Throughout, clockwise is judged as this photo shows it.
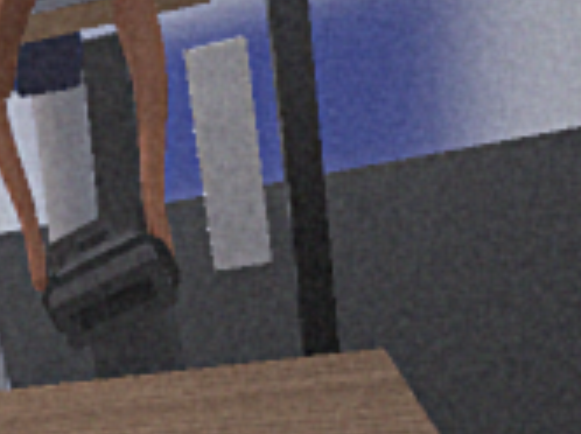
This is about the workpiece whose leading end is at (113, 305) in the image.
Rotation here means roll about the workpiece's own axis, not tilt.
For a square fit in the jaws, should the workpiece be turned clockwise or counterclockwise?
clockwise
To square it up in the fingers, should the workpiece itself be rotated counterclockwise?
no
